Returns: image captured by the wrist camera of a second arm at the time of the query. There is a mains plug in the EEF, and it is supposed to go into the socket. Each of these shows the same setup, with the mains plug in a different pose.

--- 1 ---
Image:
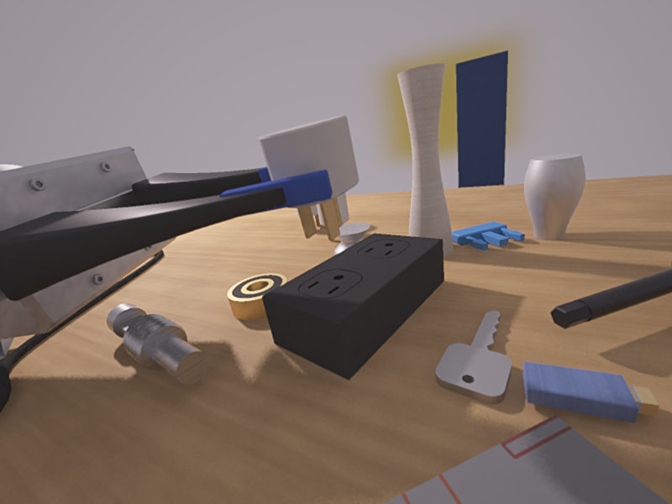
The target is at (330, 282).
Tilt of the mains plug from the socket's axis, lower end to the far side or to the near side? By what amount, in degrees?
far side, 4.7°
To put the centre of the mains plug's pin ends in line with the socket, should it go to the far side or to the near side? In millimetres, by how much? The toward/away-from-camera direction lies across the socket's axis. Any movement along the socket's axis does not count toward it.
far side, 1.0 mm
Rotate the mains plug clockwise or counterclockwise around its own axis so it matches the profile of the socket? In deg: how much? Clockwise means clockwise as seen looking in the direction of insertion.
clockwise, 3.4°
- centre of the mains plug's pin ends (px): (330, 231)
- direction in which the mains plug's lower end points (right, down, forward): [0.22, 0.88, 0.42]

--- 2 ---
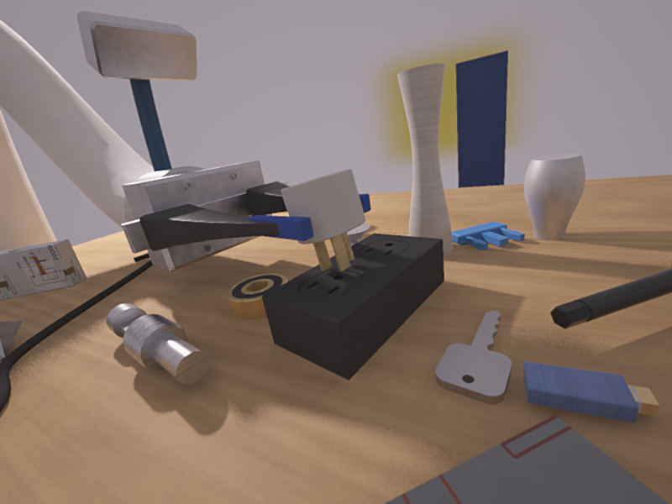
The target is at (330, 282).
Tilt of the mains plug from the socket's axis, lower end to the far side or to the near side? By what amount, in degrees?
near side, 6.6°
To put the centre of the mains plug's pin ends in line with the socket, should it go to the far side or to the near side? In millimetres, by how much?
near side, 12.3 mm
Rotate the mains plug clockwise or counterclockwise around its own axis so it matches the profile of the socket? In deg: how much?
counterclockwise, 1.2°
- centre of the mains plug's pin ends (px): (342, 265)
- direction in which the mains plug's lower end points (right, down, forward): [0.29, 0.93, 0.23]

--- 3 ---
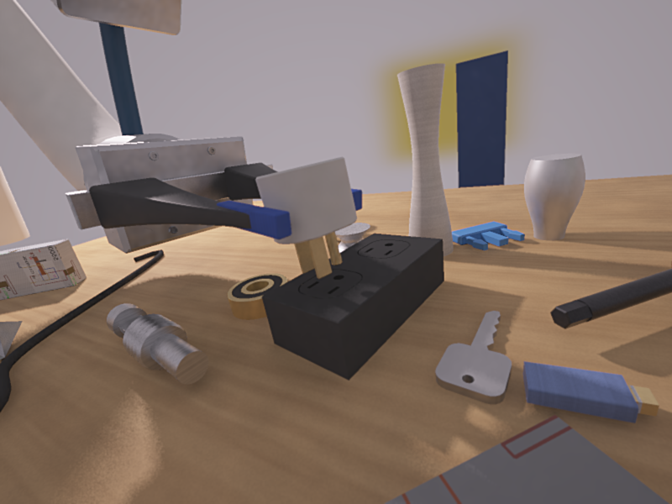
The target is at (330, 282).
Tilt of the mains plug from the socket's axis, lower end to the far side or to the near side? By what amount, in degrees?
near side, 3.5°
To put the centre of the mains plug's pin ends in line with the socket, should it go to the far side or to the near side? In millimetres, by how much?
far side, 6.4 mm
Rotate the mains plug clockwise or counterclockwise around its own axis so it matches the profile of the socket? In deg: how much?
counterclockwise, 12.8°
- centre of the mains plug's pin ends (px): (326, 268)
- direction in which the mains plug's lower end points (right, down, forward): [0.22, 0.93, 0.28]

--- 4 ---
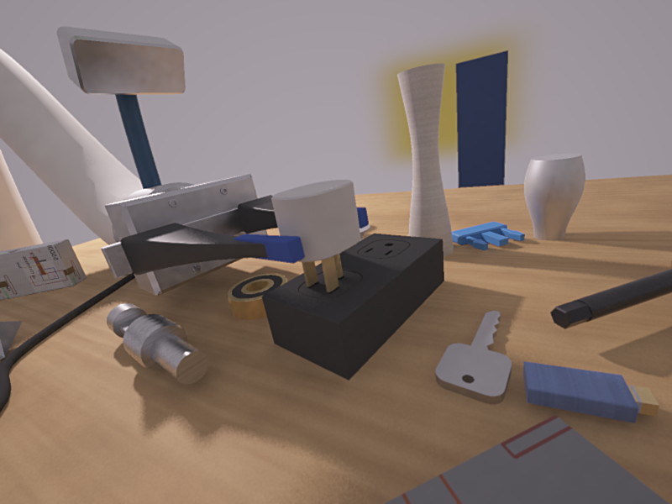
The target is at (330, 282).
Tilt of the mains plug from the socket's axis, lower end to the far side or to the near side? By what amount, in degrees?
0.0°
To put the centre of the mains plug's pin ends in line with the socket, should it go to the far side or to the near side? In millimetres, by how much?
near side, 0.1 mm
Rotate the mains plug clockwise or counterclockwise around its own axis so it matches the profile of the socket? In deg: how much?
0.0°
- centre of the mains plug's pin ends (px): (330, 282)
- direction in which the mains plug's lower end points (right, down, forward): [0.16, 0.93, 0.34]

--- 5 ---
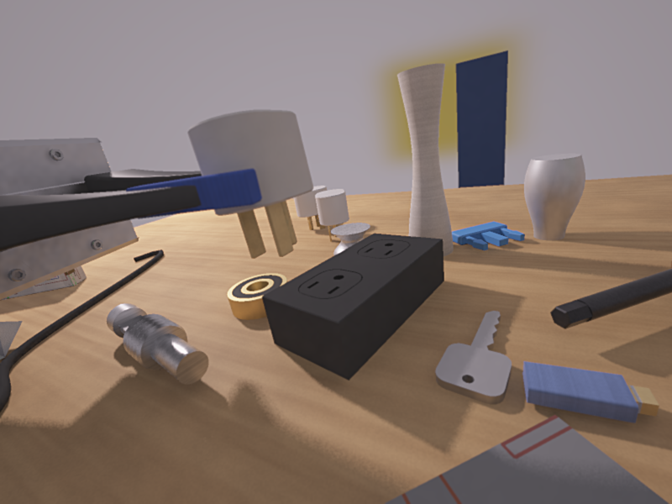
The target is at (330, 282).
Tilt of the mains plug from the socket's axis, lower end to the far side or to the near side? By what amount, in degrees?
near side, 4.1°
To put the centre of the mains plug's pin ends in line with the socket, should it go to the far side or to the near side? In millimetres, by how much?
far side, 22.5 mm
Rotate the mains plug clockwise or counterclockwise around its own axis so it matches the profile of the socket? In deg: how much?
clockwise, 12.2°
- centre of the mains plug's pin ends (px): (281, 249)
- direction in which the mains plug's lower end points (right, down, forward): [0.22, 0.94, 0.28]

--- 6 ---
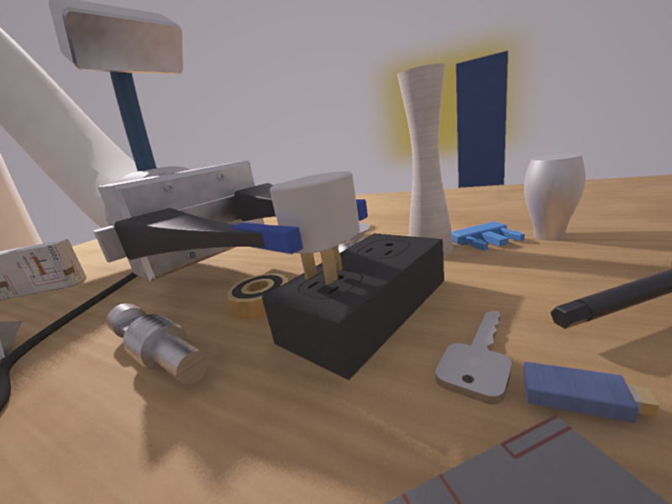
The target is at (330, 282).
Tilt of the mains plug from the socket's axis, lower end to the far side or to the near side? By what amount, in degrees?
0.0°
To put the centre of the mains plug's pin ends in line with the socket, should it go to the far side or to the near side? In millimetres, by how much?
0.0 mm
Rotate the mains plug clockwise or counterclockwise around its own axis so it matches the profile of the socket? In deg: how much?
0.0°
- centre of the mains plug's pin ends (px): (329, 275)
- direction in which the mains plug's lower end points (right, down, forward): [0.16, 0.93, 0.34]

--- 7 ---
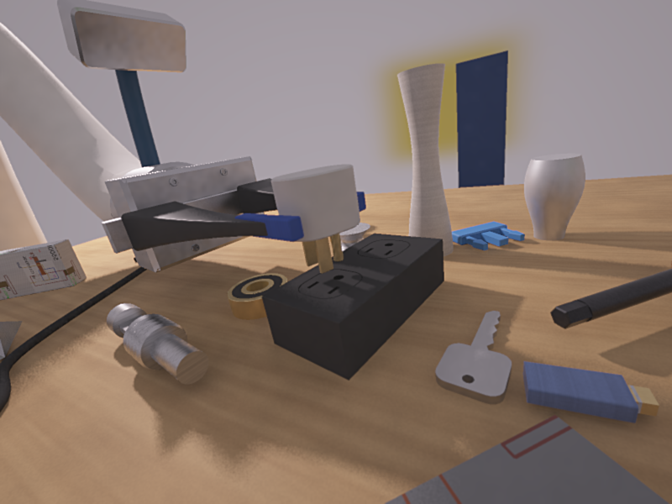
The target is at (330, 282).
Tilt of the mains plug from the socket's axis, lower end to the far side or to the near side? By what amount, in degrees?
0.0°
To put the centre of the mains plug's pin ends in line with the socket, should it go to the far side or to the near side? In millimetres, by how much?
near side, 6.9 mm
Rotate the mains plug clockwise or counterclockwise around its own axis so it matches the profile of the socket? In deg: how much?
counterclockwise, 15.5°
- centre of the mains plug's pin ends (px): (328, 264)
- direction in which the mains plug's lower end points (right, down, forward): [0.16, 0.93, 0.34]
